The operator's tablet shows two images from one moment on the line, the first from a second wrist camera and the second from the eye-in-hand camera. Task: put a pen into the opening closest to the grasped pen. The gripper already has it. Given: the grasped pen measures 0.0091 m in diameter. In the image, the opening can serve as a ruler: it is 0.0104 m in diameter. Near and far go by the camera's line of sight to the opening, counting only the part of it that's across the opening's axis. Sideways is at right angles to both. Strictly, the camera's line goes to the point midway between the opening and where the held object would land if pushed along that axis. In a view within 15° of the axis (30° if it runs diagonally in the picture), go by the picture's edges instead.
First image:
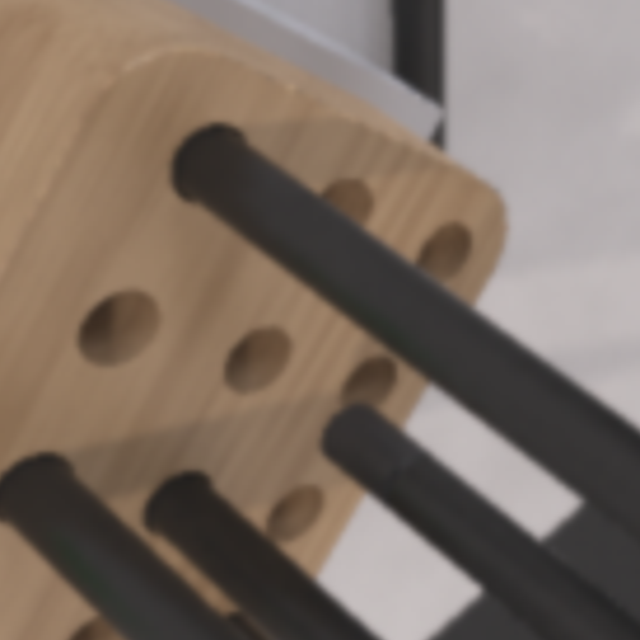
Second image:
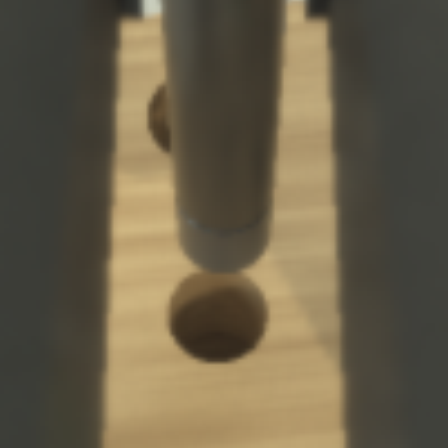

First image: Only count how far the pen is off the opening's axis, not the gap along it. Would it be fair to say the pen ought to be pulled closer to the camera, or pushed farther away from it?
pulled
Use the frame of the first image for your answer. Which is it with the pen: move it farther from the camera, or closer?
Move it closer to the camera, 4.4 mm.
